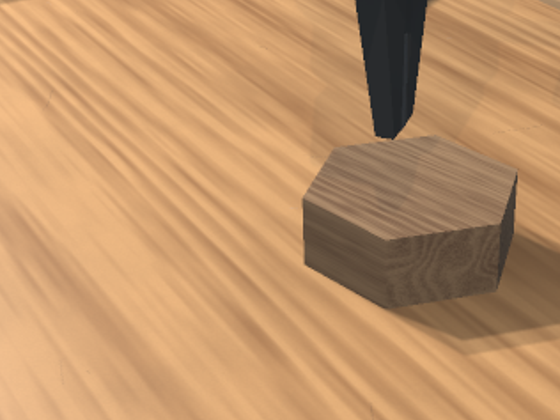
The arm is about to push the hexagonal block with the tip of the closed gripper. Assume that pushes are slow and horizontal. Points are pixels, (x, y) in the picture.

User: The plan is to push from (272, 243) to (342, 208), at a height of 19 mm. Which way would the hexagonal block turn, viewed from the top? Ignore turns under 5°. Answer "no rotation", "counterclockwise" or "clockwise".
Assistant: clockwise
